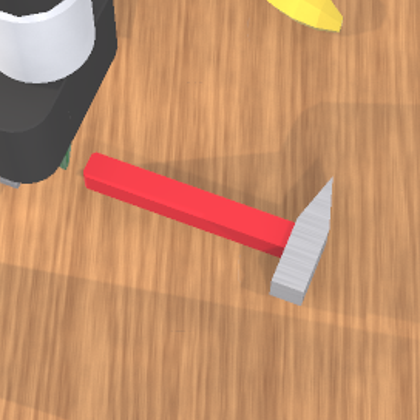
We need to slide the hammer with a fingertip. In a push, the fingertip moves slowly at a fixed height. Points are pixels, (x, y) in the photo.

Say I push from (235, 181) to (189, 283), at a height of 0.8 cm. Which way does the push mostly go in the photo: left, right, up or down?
down

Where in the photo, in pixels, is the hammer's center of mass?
(292, 244)

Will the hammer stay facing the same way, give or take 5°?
No
